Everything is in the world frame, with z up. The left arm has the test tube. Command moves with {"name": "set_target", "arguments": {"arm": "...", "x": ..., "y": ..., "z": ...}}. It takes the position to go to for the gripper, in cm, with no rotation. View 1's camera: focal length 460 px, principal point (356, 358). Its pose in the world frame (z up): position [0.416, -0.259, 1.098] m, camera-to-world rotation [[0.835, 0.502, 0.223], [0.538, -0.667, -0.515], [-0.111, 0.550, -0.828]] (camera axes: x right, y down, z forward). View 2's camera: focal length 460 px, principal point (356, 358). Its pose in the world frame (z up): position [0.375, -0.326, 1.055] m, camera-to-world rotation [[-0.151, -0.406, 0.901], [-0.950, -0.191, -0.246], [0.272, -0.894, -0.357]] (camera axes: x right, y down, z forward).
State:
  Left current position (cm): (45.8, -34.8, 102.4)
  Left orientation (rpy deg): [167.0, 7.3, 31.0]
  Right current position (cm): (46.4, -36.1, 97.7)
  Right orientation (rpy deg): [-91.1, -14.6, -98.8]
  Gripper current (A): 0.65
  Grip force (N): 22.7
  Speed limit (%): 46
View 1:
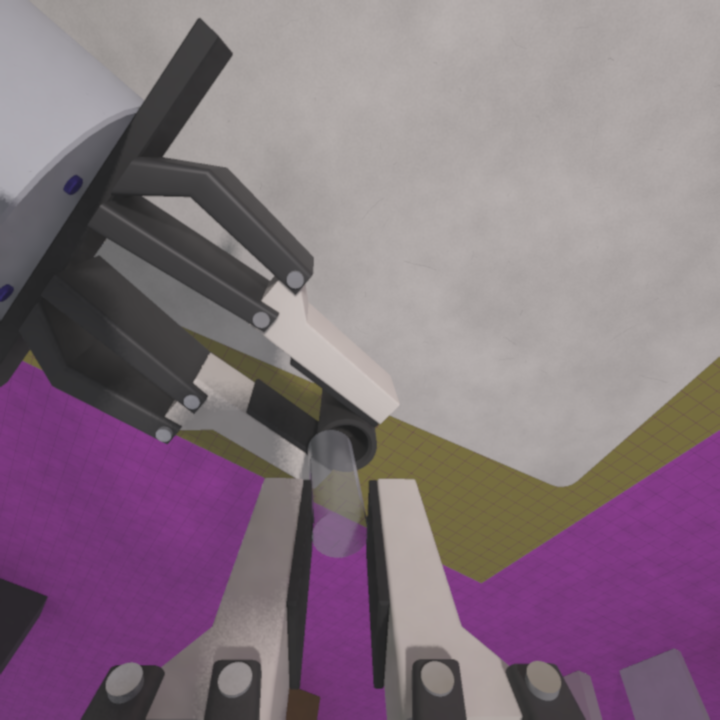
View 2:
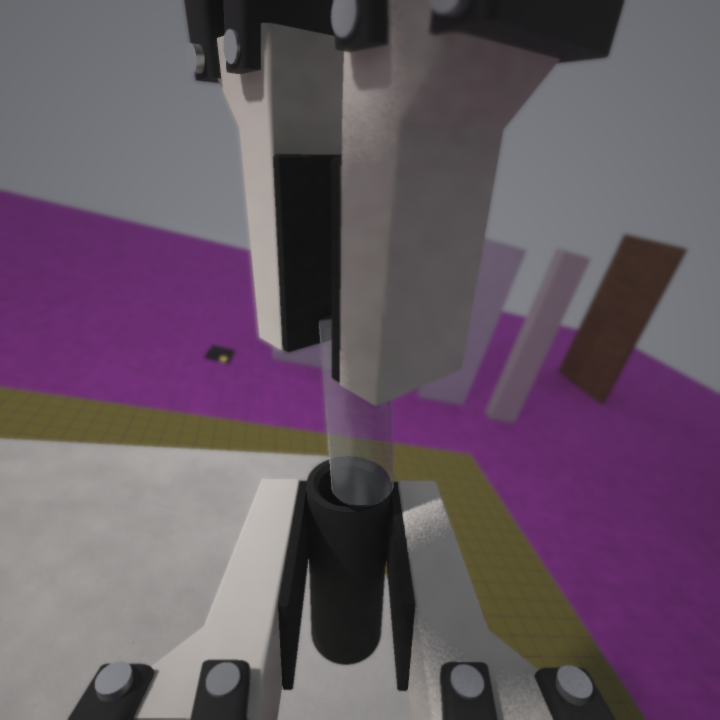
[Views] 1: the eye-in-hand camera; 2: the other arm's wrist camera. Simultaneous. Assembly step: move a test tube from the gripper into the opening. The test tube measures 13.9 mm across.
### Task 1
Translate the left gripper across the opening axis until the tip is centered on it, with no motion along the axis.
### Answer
{"name": "set_target", "arguments": {"arm": "left", "x": 46.3, "y": -34.6, "z": 102.3}}
